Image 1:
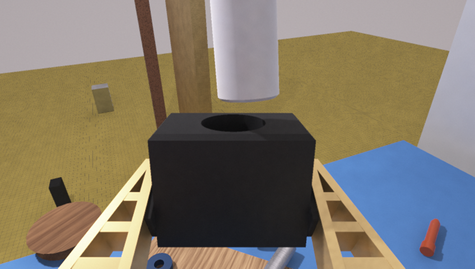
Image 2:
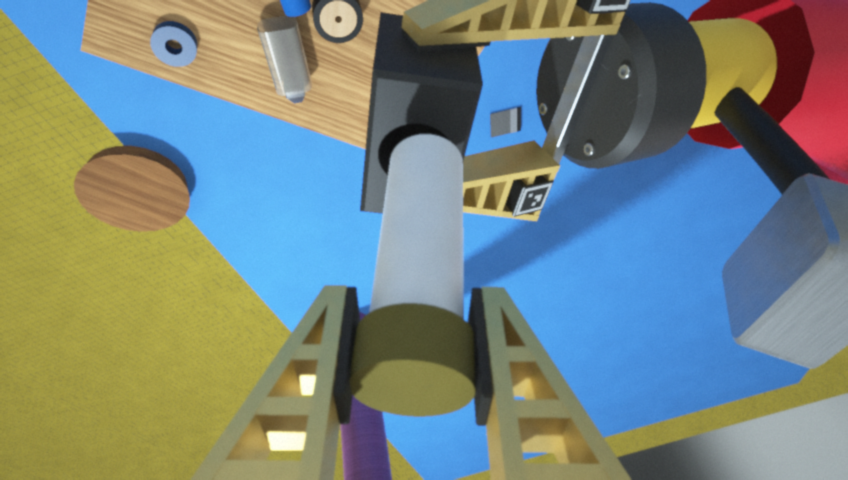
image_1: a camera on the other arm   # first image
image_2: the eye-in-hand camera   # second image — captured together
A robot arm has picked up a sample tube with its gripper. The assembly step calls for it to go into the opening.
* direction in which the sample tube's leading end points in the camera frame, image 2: [0.06, -0.74, 0.66]
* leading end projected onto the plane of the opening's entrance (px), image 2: (426, 143)
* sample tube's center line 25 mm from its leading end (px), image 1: (244, 20)
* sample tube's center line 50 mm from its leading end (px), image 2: (417, 304)
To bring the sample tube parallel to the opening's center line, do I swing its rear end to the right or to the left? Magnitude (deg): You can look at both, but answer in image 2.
right, 3°
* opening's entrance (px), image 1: (233, 122)
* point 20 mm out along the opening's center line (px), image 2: (414, 197)
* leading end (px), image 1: (248, 97)
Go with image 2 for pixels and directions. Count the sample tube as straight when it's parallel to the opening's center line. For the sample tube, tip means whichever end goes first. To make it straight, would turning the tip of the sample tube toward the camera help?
No
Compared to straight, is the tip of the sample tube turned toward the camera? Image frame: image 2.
Yes
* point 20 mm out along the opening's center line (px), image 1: (233, 65)
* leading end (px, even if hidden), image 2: (426, 161)
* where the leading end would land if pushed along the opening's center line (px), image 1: (247, 124)
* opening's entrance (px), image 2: (415, 156)
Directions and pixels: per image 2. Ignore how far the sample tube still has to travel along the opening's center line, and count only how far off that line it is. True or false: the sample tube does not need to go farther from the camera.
False
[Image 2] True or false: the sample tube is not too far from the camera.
True
